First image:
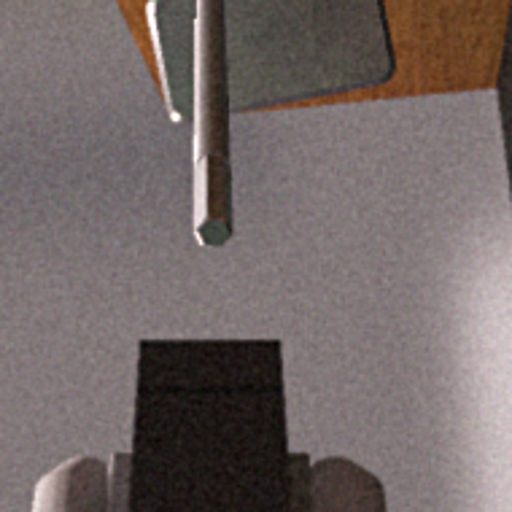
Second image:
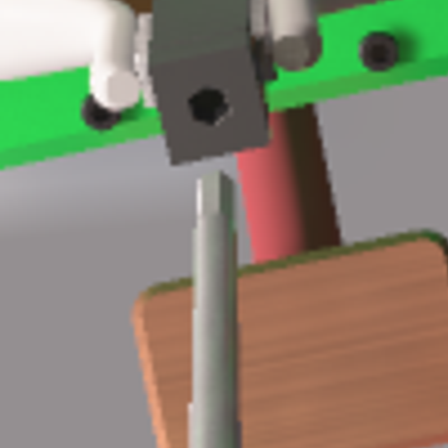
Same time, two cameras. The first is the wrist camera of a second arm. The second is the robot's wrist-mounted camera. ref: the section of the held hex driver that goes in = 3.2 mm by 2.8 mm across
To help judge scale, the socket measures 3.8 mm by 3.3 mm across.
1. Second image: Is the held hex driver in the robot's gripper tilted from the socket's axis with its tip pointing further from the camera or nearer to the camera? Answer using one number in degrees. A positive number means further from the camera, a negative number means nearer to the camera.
0
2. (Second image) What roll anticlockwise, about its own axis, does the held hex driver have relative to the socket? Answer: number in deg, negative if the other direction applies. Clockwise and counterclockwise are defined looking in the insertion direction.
-23
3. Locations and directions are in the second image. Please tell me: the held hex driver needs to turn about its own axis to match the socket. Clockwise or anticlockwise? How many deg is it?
23° anticlockwise
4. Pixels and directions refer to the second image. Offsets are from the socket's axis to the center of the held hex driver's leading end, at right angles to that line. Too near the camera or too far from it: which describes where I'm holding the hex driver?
Too far from it.
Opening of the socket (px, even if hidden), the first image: (210, 394)
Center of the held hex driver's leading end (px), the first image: (213, 233)
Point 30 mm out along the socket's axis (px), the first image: (210, 169)
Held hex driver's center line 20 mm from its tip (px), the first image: (212, 113)
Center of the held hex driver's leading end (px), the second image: (216, 186)
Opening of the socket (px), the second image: (209, 106)
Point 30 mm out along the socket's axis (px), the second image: (210, 227)
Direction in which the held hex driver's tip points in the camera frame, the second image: [0.00, -0.47, 0.88]
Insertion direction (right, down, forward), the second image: [0.00, -0.47, 0.88]
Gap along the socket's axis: 18.3 mm
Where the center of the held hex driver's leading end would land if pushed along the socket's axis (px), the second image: (215, 116)
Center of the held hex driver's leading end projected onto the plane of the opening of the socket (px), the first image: (214, 383)
